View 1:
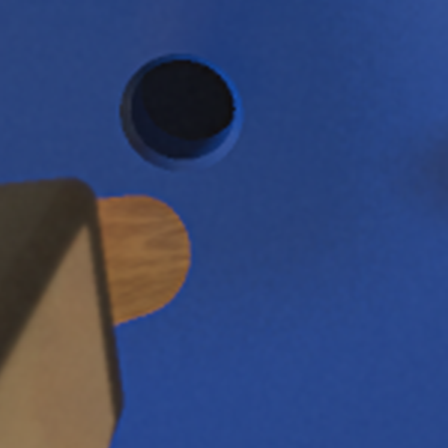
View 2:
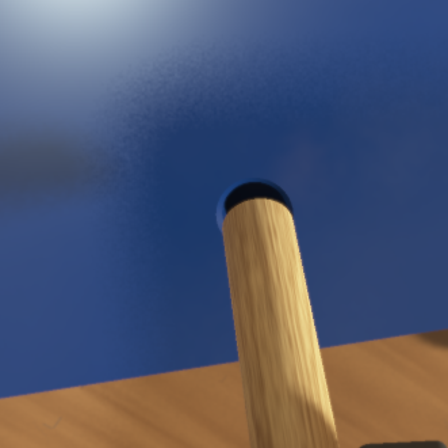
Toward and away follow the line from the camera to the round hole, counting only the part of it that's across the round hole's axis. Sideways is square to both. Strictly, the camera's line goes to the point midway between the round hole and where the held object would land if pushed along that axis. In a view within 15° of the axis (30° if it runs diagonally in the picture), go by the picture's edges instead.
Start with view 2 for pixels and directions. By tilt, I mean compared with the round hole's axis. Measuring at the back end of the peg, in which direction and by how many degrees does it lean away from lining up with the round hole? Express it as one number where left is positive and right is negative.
-8°
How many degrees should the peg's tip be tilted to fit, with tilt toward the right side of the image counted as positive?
8°
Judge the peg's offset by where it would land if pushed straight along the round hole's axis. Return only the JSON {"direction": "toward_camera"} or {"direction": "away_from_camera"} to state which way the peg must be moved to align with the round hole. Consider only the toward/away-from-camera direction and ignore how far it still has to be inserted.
{"direction": "away_from_camera"}
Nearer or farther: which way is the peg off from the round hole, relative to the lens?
Nearer
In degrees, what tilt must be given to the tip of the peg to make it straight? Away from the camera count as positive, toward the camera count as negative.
+21°
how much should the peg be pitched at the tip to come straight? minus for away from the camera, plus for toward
-21°
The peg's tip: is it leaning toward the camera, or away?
toward
